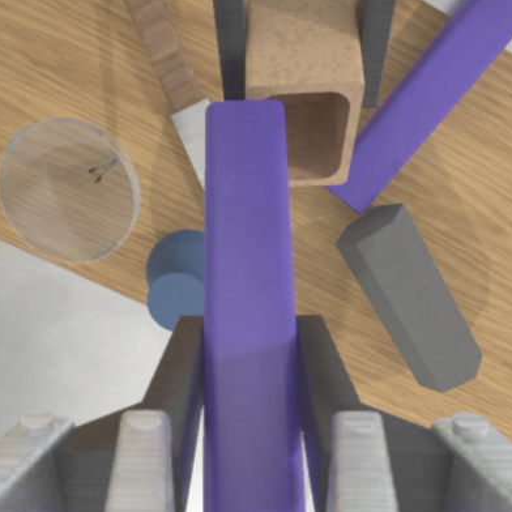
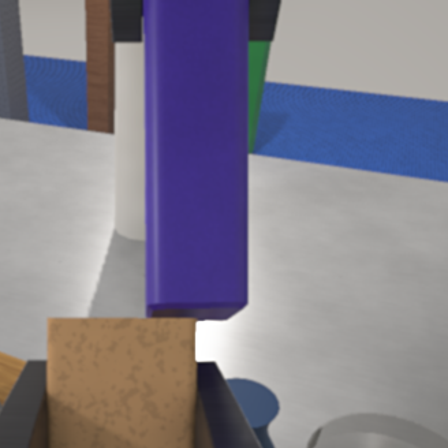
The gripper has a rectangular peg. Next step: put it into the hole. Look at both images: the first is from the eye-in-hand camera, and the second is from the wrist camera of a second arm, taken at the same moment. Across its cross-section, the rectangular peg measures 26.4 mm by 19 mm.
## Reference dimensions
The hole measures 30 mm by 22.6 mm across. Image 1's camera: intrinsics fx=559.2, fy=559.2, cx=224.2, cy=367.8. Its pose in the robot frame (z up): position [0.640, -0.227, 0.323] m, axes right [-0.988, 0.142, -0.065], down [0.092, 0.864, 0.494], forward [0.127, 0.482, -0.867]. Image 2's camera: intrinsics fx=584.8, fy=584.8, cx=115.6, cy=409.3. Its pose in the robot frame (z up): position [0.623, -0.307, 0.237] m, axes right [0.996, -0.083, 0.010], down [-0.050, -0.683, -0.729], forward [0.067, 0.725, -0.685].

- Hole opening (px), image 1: (301, 140)
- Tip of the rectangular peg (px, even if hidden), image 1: (244, 137)
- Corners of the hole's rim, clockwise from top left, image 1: (256, 95), (353, 90), (338, 178), (258, 181)
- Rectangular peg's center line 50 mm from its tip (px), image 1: (249, 315)
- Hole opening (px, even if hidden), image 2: (121, 323)
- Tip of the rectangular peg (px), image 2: (192, 316)
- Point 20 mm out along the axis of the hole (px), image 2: (122, 226)
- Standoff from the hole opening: 0.14 cm
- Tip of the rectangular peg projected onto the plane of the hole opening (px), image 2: (192, 323)
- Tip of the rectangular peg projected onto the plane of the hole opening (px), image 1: (244, 133)
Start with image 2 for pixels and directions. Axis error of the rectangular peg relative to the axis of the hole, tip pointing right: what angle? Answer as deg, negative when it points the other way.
1
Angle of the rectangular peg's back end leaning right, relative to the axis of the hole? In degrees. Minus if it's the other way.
-1
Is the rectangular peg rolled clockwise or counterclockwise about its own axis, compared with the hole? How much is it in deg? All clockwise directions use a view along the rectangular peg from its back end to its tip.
Clockwise, 2°
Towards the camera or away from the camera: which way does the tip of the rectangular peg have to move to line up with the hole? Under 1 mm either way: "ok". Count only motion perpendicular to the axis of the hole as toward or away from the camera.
Away
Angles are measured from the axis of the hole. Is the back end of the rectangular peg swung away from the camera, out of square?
Yes
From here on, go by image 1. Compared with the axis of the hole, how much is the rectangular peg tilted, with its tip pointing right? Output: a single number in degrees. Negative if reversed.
-1
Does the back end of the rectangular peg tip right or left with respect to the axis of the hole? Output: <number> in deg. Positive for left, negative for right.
-1
